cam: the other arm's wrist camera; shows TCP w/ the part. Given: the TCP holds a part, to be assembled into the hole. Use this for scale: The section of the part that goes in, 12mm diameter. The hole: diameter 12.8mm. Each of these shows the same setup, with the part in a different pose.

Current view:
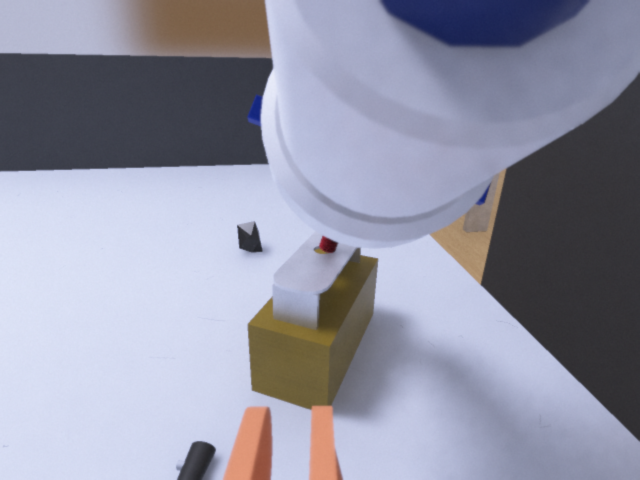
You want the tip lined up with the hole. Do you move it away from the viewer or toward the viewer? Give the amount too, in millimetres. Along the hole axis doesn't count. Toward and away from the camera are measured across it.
Away, 1.0 mm
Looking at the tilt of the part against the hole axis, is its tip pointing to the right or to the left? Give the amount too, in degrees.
Left, 16 deg
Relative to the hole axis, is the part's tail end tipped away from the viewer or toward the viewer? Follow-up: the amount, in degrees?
Toward, 6 deg
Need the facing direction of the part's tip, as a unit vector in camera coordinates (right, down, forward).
[-0.29, 0.81, 0.50]

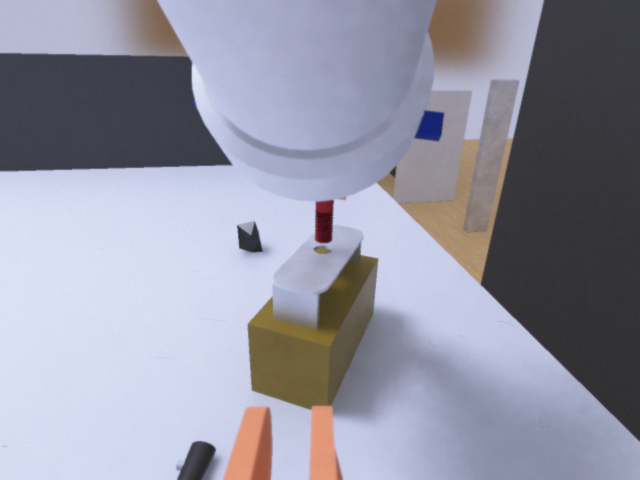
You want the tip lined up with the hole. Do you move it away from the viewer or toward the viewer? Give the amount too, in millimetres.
Away, 1.7 mm
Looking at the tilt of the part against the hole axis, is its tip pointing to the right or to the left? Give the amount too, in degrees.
0 deg
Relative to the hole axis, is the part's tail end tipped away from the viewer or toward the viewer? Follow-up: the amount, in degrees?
0 deg
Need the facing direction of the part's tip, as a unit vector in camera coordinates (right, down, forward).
[-0.02, 0.90, 0.43]

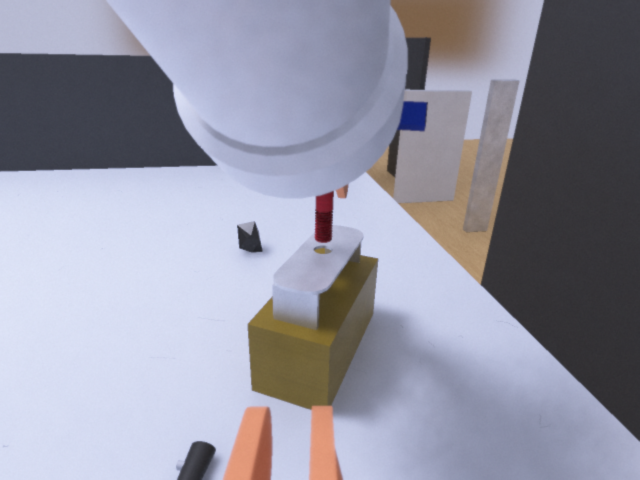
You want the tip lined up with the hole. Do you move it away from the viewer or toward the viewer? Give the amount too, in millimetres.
0.0 mm
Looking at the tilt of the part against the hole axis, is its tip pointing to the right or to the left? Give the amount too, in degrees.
0 deg
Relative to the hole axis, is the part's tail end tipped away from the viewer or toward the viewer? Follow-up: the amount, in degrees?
0 deg
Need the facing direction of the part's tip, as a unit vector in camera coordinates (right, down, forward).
[-0.02, 0.90, 0.43]

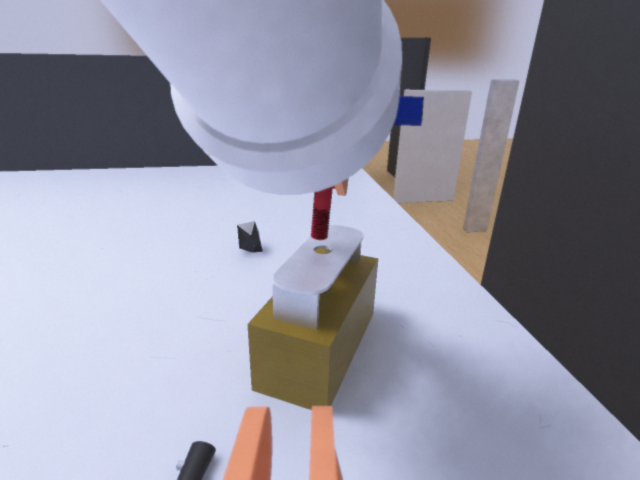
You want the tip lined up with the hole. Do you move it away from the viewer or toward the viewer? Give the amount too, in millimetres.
Toward, 1.8 mm
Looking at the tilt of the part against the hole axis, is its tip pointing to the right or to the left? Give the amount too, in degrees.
Left, 3 deg
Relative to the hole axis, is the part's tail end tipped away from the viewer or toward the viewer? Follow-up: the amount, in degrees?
0 deg
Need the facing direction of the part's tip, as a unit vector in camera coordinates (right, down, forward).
[-0.08, 0.90, 0.43]

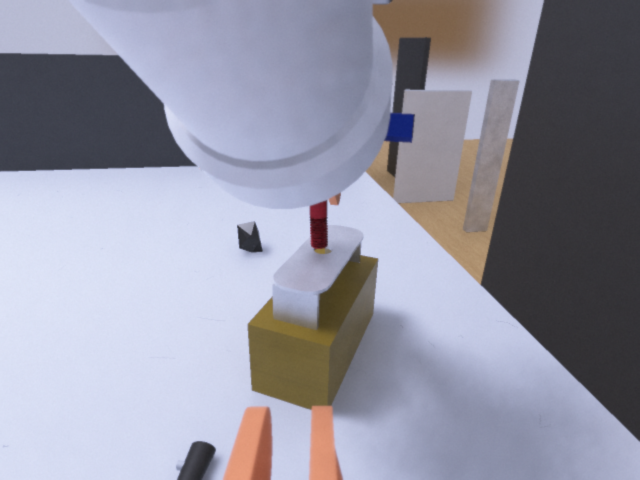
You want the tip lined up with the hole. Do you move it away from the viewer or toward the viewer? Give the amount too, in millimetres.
Toward, 0.6 mm
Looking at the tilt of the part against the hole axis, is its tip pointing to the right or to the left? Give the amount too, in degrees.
Right, 3 deg
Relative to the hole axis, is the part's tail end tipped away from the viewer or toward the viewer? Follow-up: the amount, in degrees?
Away, 1 deg
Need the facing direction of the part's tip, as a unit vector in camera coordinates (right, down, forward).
[0.02, 0.91, 0.42]

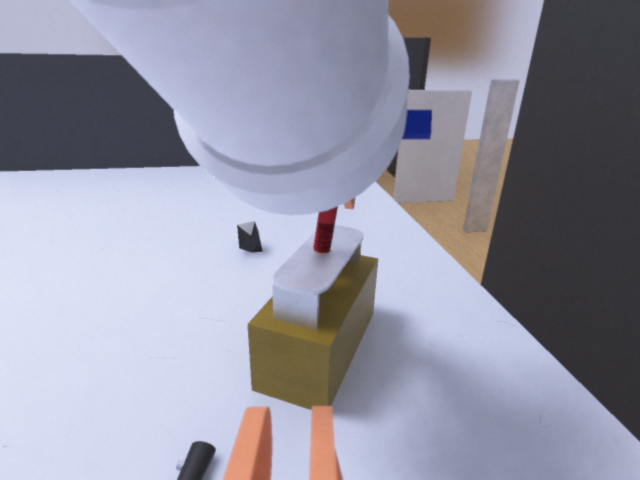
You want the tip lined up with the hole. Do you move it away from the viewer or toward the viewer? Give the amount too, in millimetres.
Away, 4.3 mm
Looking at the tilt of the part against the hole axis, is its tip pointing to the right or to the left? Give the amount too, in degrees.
Left, 7 deg
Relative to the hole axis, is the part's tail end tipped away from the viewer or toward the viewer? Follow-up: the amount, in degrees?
Toward, 2 deg
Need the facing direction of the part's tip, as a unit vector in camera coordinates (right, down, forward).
[-0.14, 0.88, 0.46]

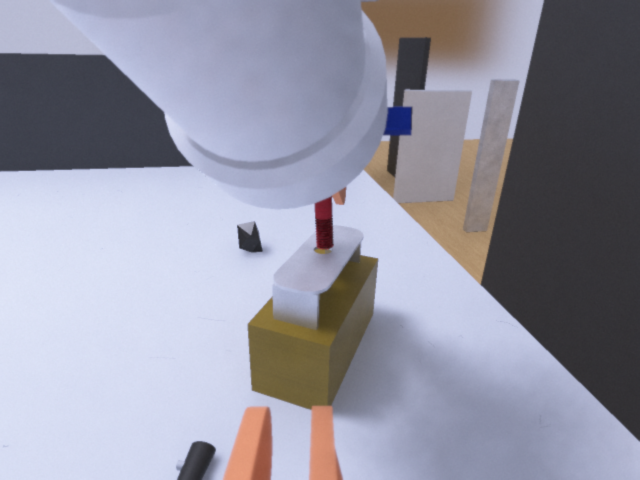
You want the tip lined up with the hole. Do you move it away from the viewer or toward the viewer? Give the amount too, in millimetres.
Toward, 1.6 mm
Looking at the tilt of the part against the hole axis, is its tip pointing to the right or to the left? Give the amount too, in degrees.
Right, 4 deg
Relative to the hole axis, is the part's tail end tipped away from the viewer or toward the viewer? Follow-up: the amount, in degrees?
Away, 1 deg
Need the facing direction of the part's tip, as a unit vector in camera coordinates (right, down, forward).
[0.04, 0.91, 0.42]

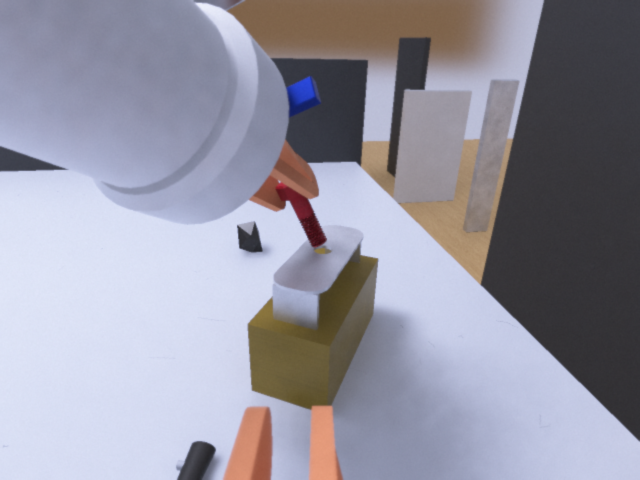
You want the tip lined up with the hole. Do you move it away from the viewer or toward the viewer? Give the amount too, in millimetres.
Toward, 1.0 mm
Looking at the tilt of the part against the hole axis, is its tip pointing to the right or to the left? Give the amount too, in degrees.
Right, 25 deg
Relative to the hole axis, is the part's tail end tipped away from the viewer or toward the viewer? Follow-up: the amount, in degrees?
Away, 3 deg
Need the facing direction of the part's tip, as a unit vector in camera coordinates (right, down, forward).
[0.40, 0.85, 0.35]
